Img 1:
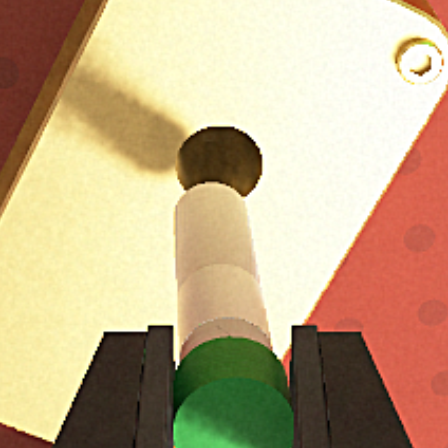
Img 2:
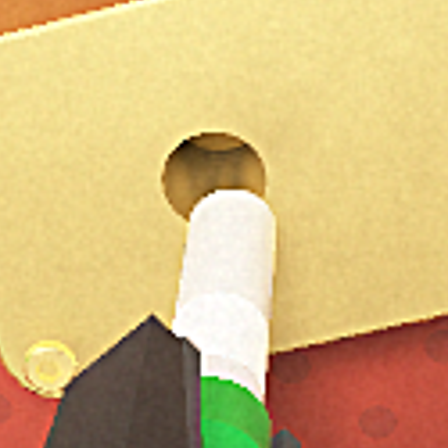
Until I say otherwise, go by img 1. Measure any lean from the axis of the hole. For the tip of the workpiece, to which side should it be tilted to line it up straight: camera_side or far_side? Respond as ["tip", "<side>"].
["tip", "camera_side"]

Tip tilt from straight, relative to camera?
2° away from the camera.

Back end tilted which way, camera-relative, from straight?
Toward the camera.

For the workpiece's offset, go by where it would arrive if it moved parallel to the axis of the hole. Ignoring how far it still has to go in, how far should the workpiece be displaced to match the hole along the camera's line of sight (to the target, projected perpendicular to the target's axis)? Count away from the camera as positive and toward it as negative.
-1 mm

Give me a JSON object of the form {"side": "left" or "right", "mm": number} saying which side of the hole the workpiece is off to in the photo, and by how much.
{"side": "left", "mm": 2}

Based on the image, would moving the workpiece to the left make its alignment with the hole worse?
Yes

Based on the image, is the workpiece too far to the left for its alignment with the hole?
Yes
